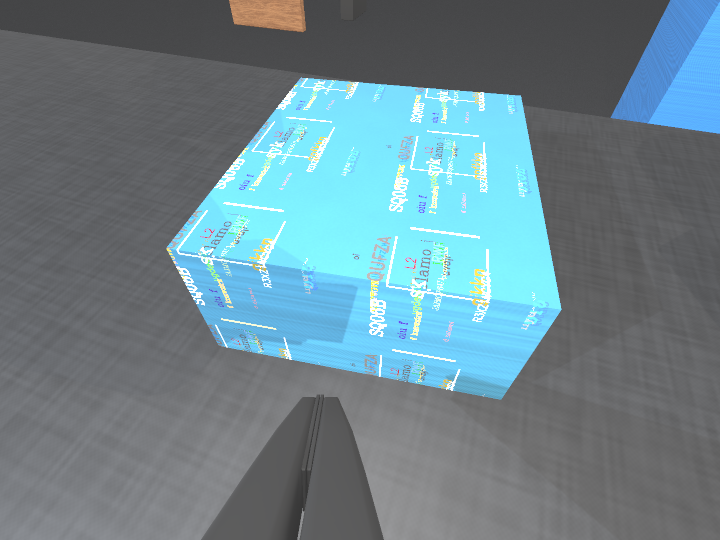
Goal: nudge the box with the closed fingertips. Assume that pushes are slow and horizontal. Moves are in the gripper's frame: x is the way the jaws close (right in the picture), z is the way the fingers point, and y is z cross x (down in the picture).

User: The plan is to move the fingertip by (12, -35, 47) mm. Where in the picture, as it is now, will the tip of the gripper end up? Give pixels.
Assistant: (364, 251)

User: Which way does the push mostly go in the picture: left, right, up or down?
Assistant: up

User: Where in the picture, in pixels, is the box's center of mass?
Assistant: (383, 209)

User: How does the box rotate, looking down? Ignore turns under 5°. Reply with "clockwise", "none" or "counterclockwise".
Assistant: none

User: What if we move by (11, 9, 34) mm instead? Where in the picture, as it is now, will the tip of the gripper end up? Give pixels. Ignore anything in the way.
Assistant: (362, 380)

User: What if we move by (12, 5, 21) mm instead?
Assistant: (366, 388)

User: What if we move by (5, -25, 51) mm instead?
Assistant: (345, 274)

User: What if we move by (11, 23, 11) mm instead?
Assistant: (363, 459)

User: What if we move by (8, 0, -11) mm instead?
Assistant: (350, 438)

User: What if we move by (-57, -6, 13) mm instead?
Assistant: (128, 367)
